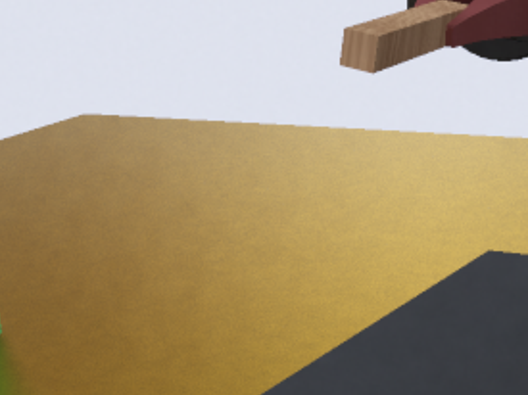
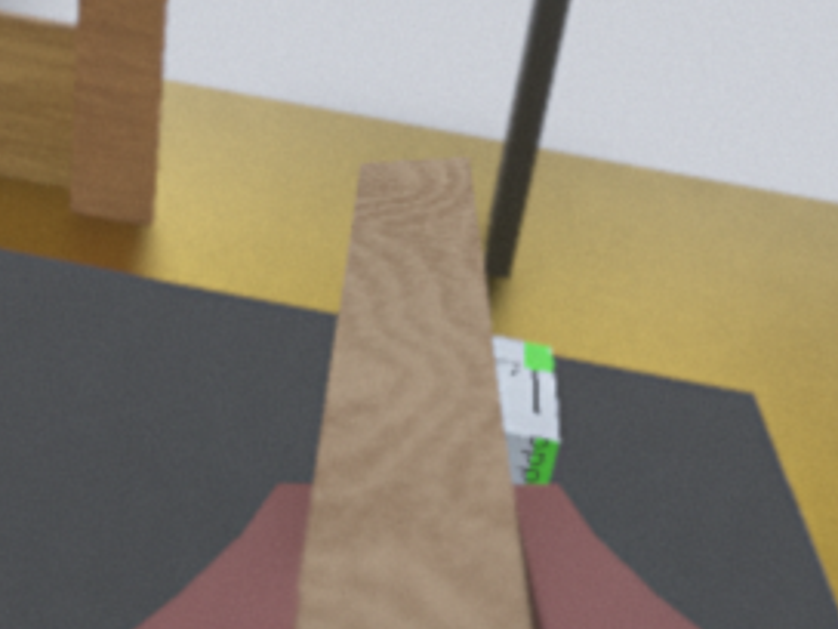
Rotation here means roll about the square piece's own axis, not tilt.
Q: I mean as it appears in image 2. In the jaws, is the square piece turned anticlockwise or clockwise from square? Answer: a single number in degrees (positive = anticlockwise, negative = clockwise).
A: +3.1
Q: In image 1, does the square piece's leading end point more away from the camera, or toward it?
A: Toward
